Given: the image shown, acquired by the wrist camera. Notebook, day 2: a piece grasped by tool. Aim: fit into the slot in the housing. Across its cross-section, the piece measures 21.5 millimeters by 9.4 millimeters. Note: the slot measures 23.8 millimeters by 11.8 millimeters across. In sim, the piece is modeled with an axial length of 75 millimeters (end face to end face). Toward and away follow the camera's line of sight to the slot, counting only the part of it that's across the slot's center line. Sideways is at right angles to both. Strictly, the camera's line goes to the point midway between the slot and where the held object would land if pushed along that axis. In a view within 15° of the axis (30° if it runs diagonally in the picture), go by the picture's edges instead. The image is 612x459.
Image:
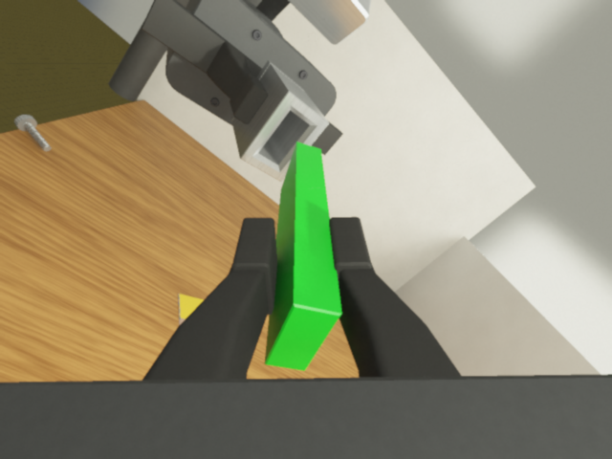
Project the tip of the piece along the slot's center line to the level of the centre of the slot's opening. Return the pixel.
[286, 141]

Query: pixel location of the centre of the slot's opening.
[284, 141]

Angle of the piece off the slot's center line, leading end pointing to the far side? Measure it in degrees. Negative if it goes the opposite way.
9

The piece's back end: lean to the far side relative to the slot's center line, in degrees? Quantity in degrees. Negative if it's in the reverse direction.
-9

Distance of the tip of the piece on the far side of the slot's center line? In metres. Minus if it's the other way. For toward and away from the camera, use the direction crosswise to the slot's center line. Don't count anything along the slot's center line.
0.000

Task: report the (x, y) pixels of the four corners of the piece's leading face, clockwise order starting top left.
[296, 141], [321, 148], [302, 195], [280, 189]

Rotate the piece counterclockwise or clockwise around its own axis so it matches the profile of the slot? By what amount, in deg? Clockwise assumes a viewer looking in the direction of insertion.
Clockwise, 21°

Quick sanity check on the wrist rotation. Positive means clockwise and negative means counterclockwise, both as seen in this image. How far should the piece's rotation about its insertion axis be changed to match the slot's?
21°

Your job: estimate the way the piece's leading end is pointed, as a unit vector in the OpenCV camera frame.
[-0.01, -0.61, 0.79]

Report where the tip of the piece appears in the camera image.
[300, 170]

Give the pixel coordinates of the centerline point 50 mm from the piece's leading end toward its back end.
[300, 258]

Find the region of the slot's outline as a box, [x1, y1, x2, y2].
[258, 111, 311, 167]

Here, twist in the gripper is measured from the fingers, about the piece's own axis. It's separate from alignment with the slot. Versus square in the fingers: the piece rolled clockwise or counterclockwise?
Clockwise

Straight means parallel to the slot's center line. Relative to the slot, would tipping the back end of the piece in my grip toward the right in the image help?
Yes

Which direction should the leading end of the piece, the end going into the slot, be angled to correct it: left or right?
left

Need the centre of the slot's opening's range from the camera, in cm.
14.6 cm

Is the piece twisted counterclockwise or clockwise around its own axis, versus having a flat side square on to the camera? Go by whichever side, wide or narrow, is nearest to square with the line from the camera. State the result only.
Clockwise

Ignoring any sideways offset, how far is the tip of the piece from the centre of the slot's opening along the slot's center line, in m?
0.025 m

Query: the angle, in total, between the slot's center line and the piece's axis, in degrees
15°
